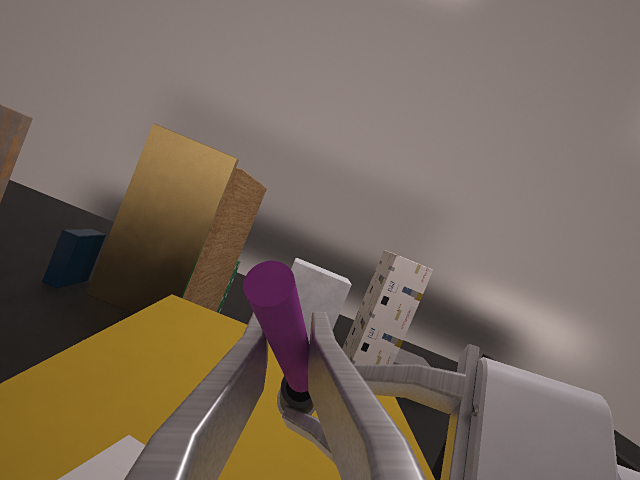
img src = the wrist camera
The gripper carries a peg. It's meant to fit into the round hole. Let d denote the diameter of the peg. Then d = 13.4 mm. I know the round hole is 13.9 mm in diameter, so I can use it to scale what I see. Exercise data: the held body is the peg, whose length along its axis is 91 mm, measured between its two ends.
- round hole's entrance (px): (300, 386)
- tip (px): (301, 376)
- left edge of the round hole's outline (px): (286, 386)
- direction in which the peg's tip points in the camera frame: [0.06, 0.57, 0.82]
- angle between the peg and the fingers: 56.5°
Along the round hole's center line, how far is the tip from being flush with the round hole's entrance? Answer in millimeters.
Hard to tell when looking along the axis: about 0 to 20 mm. A look from the side would settle it.
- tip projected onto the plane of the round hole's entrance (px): (300, 383)
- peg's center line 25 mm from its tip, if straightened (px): (305, 360)
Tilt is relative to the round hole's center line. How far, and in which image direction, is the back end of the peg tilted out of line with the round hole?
9.2° to the left
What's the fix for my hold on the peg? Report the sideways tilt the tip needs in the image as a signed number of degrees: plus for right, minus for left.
-9.2°
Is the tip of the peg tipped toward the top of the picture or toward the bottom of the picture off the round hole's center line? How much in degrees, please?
0.0°
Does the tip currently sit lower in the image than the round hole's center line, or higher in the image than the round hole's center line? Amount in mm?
higher, 1.5 mm
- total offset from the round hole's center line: 1.5 mm
